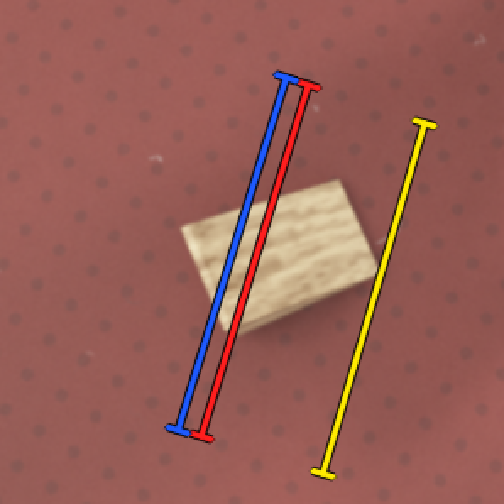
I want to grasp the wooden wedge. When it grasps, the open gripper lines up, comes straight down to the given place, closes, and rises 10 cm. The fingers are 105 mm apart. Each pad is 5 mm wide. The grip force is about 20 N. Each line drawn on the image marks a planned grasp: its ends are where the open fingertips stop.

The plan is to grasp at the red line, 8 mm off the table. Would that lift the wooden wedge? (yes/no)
yes
